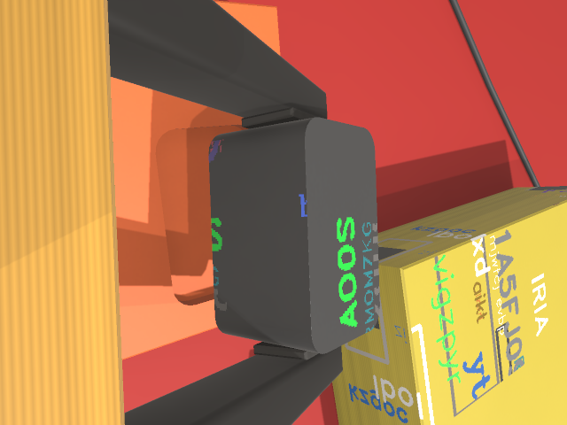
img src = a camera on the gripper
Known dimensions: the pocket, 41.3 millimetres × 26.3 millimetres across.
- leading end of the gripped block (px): (254, 231)
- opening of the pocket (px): (216, 214)
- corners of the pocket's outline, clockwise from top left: (152, 130), (255, 123), (269, 282), (175, 311)
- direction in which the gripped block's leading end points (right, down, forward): [-0.78, 0.02, 0.62]
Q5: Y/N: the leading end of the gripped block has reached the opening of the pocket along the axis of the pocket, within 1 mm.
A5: no
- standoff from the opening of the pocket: 16.4 mm
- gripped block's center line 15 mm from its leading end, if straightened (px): (297, 242)
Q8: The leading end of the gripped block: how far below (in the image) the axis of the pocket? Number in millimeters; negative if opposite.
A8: 1.7
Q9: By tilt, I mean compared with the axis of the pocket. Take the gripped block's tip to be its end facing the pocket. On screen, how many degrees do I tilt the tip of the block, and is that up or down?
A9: 10°, up
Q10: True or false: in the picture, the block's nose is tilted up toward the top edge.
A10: False
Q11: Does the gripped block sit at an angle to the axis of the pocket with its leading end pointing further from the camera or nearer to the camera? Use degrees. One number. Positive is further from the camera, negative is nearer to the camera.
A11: -15
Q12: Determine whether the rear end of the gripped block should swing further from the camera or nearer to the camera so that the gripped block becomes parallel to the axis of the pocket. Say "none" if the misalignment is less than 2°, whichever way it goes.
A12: nearer
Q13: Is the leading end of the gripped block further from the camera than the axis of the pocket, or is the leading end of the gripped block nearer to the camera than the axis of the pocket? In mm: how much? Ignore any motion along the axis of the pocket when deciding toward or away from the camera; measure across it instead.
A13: 0.9 mm further
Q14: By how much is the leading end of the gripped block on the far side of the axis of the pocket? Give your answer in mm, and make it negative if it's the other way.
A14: 0.9
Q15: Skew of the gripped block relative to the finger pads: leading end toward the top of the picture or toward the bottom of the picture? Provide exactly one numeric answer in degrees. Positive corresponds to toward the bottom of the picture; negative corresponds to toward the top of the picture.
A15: -3
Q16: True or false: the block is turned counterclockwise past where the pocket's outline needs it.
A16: False
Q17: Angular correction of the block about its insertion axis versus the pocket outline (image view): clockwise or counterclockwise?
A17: counterclockwise
